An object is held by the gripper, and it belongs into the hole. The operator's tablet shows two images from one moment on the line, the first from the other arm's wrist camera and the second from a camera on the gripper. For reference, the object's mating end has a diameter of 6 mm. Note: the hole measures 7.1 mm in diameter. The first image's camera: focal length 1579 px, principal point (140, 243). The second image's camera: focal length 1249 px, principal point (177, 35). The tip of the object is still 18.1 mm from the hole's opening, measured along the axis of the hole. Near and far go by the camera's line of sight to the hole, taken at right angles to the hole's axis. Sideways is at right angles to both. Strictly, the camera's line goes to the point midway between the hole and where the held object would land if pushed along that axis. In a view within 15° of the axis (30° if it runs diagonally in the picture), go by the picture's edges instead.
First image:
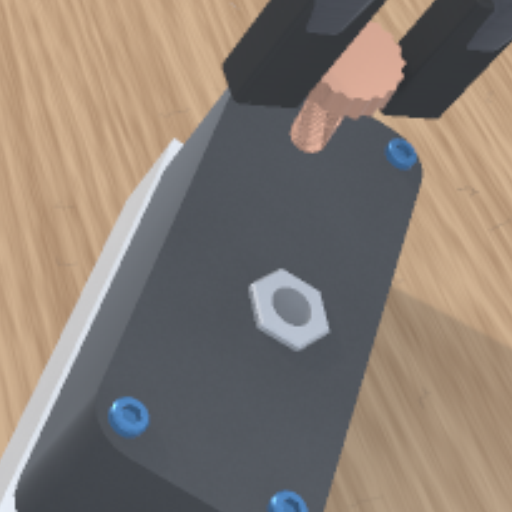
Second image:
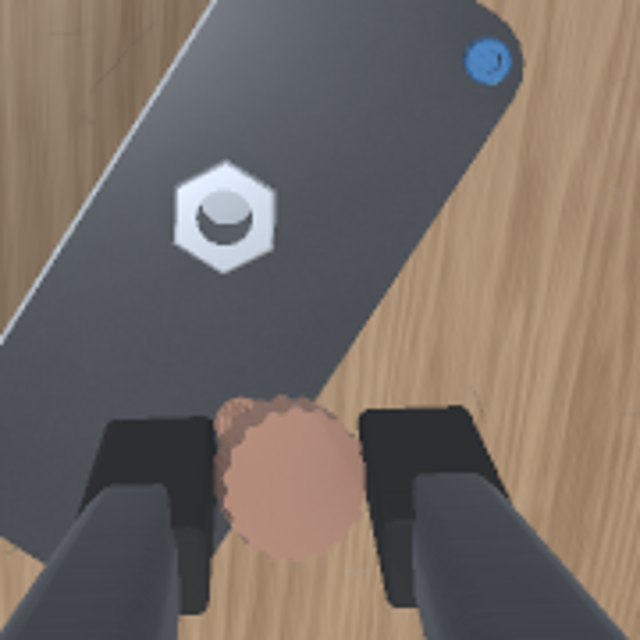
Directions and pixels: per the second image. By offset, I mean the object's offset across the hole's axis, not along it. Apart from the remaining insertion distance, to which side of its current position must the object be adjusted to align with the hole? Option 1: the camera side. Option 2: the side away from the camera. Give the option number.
1

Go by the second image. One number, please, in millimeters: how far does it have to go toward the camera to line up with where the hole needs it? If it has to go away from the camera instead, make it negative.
+19.1 mm

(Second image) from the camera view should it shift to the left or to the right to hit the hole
to the left

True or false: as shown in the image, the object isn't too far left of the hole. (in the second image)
True

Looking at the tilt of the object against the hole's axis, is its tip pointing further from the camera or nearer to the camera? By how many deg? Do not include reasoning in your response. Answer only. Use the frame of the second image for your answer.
Further, 7 deg

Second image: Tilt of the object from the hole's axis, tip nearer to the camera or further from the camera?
Further

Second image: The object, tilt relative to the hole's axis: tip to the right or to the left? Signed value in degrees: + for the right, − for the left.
-14
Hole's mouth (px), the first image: (291, 306)
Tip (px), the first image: (308, 136)
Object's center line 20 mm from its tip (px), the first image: (350, 66)
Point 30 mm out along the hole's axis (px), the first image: (396, 199)
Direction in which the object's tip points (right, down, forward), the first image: [-0.21, 0.44, 0.87]
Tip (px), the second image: (240, 422)
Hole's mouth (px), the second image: (224, 217)
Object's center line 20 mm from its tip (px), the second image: (289, 476)
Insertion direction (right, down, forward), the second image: [0.06, -0.06, 1.00]
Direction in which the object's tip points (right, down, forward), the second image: [-0.19, 0.05, 0.98]
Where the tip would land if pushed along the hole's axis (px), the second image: (242, 369)
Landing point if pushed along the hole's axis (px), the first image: (251, 202)

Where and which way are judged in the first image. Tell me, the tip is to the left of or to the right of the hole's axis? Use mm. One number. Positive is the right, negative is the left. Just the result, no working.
-15.8
